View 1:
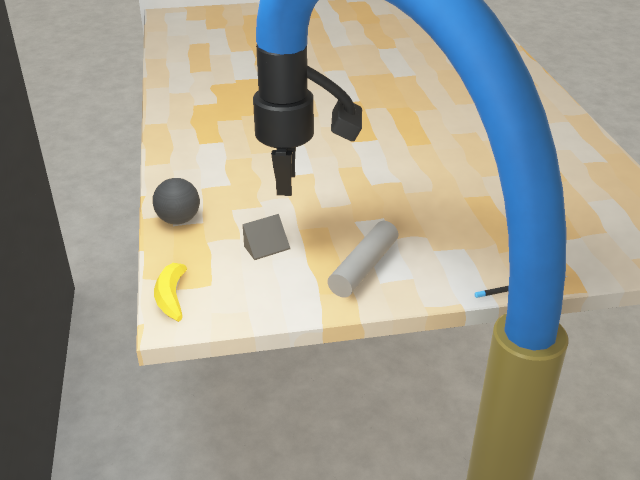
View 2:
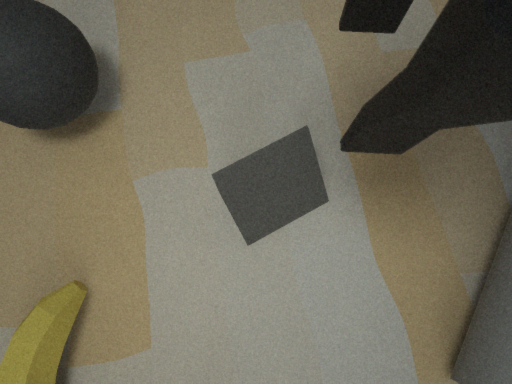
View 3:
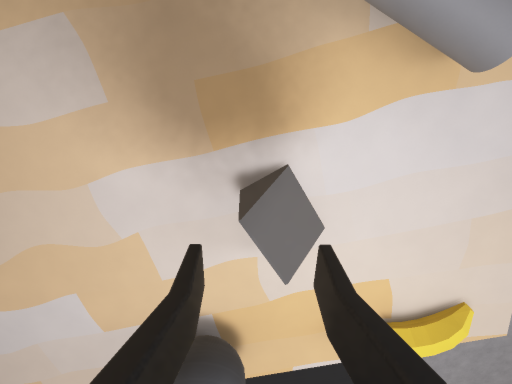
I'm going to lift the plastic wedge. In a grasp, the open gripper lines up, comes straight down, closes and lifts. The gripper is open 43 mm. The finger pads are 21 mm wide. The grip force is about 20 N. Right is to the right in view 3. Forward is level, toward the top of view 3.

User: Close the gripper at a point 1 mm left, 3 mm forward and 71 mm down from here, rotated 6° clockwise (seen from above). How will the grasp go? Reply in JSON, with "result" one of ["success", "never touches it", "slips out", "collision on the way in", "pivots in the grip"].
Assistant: {"result": "slips out"}
